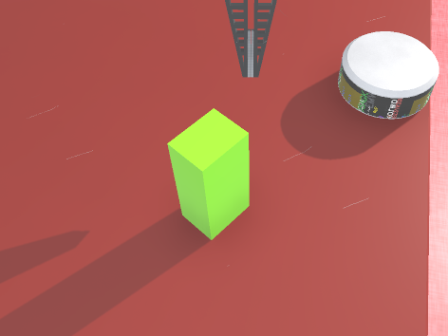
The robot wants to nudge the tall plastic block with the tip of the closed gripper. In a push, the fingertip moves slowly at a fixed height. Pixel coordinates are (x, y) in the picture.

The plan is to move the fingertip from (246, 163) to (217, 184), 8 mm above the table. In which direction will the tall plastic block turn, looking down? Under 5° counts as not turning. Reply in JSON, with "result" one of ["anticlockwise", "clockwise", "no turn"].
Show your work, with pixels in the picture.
In the picture, it goes mostly left.
The center of mass is at (212, 178). Projected to the push's height, it's at (215, 205).
The push's line passes above the center of mass.
Pushing left, above the center of mass, turns it counterclockwise.
Answer: {"result": "anticlockwise"}
